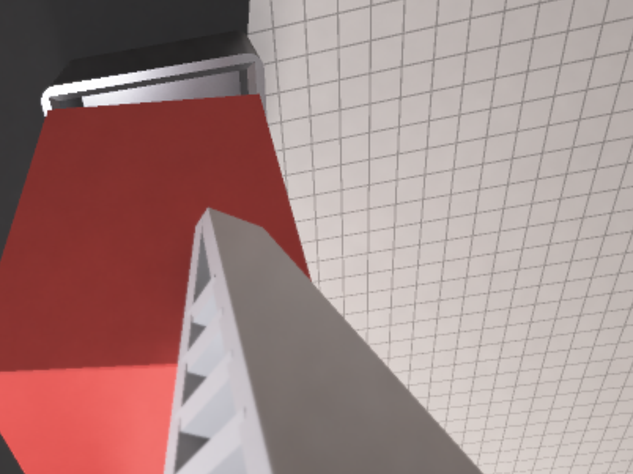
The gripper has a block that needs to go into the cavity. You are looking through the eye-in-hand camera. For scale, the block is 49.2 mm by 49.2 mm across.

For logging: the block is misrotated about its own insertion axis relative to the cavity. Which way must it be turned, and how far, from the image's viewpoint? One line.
counterclockwise 5 degrees
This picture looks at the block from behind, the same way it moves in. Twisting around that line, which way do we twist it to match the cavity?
Counterclockwise.
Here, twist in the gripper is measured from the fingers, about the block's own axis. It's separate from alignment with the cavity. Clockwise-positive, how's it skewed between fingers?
-28°
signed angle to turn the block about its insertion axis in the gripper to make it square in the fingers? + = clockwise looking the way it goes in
+28°
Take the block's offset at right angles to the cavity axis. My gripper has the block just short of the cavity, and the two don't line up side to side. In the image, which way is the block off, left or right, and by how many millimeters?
Left, 1.2 mm
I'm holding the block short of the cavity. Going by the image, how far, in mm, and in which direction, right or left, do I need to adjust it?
1.2 mm, right
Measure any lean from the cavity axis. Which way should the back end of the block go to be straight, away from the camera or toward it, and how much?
Toward the camera, 11 degrees.
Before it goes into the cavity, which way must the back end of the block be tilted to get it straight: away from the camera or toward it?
The back end must be tilted 11° toward the camera.
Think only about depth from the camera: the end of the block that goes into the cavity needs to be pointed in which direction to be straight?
Away from the camera
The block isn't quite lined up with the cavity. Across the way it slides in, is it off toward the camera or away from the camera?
toward
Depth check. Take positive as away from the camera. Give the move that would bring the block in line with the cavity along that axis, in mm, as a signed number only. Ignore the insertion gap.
+3.2
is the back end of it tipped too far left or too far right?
right
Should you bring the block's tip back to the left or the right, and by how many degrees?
The right, 2°
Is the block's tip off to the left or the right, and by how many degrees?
The left, 2°
